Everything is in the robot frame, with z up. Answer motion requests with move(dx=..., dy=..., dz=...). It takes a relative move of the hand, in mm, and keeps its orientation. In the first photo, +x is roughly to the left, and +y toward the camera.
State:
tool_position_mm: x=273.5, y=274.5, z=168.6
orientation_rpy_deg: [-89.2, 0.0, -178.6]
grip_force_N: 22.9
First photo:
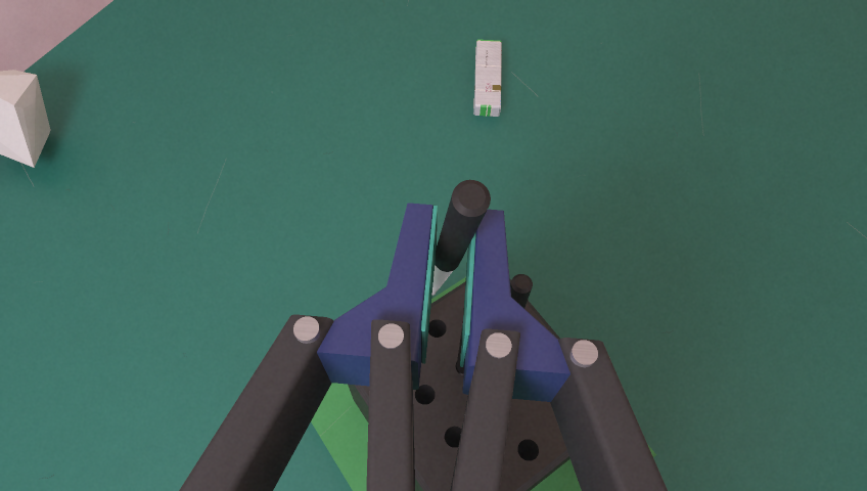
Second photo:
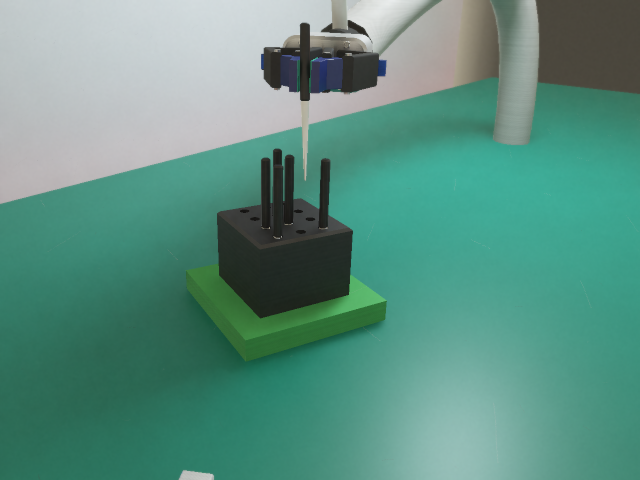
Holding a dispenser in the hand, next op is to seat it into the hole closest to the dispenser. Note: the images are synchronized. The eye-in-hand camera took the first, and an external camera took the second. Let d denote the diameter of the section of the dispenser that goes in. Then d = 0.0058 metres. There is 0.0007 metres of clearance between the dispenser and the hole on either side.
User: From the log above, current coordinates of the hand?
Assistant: x=273.5, y=274.5, z=168.6
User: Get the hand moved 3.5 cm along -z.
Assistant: move(dx=0.0, dy=0.0, dz=-35.0)
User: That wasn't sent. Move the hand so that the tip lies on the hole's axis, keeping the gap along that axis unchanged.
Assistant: move(dx=-1.6, dy=-2.3, dz=0.0)
